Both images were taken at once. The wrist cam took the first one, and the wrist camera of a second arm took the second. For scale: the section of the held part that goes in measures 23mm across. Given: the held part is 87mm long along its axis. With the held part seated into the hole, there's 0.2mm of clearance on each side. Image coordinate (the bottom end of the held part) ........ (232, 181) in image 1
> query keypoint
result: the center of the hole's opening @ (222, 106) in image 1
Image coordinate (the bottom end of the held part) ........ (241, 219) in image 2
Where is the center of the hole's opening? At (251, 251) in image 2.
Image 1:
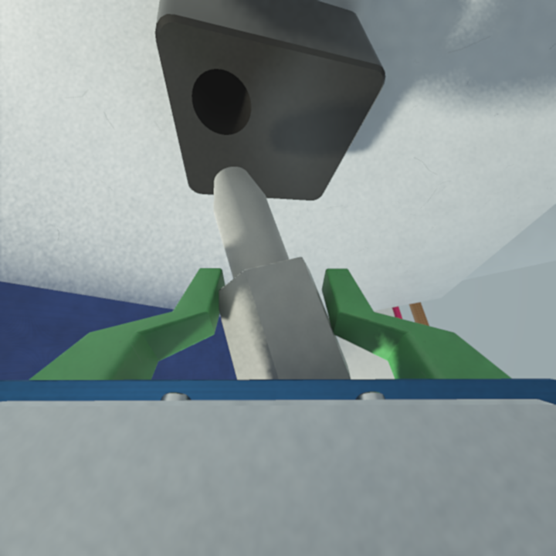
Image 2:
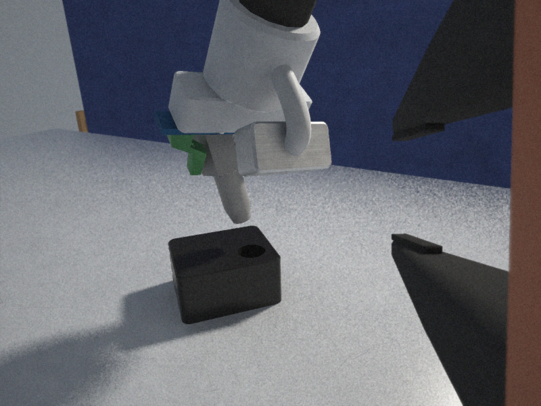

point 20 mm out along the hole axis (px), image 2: (250, 229)
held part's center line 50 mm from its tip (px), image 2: (224, 165)
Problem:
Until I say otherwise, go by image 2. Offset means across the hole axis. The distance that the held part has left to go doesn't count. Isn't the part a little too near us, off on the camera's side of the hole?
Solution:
No
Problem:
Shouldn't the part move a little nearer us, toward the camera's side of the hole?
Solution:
Yes
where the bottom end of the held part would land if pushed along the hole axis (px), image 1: (229, 143)
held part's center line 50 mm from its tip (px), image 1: (267, 285)
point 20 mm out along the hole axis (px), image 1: (224, 140)
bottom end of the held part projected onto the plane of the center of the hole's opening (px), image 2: (243, 243)
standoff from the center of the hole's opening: 23.6 mm
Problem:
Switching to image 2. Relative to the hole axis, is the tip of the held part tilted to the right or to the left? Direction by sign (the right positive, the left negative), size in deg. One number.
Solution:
13
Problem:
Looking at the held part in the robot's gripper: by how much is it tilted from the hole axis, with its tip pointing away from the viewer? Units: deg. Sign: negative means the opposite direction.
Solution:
1
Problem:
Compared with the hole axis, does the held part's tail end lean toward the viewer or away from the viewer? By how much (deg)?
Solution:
toward, 1°
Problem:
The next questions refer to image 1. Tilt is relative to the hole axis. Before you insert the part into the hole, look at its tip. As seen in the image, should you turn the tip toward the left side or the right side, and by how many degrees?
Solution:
The right side, 12 degrees
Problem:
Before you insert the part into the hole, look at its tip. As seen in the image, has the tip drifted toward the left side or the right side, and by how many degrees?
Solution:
The left side, 12 degrees
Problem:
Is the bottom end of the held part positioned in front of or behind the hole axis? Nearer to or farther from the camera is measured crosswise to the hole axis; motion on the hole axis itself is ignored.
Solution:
behind
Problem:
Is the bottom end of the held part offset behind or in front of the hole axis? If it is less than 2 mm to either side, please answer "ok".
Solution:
behind
